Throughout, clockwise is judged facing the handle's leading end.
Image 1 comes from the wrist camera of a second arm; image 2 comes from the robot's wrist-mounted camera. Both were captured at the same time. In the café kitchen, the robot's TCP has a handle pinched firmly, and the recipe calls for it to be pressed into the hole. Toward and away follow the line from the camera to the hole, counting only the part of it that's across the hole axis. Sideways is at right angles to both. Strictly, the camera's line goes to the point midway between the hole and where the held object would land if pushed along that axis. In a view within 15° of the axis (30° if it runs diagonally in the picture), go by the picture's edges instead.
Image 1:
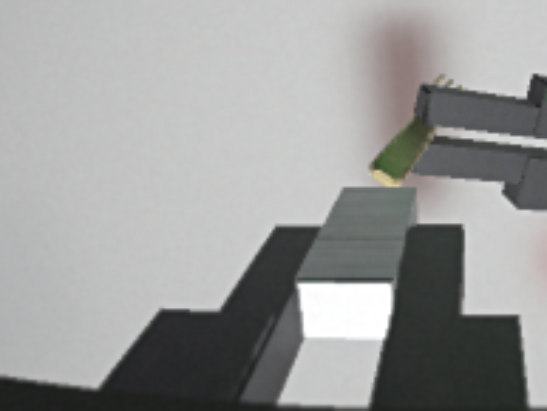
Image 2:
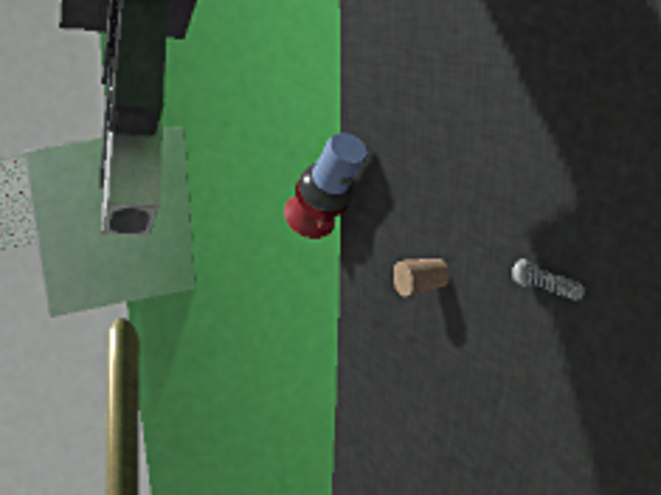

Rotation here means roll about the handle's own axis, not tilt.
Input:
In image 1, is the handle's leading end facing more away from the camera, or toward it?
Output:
toward
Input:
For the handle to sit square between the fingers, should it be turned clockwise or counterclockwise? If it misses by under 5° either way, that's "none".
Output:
counterclockwise
